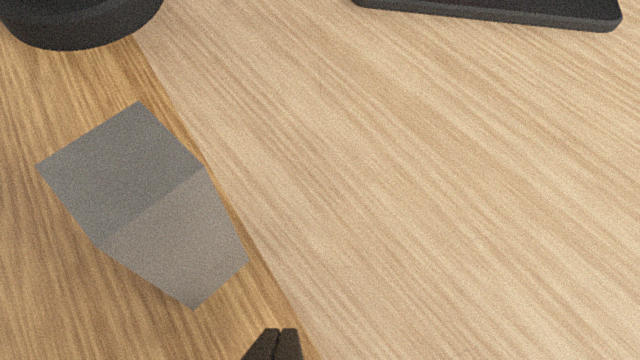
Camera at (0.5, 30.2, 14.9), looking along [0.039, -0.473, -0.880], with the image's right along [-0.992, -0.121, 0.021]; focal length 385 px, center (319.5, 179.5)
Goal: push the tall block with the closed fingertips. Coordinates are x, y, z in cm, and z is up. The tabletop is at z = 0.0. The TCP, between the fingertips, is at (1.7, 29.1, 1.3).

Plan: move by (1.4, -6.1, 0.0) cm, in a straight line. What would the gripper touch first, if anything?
The tall block

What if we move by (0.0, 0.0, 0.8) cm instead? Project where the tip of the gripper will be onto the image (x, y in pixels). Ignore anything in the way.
(279, 341)

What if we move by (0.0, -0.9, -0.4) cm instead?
(286, 317)

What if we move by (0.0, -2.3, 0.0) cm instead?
(291, 274)

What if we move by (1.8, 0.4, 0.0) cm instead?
(222, 350)
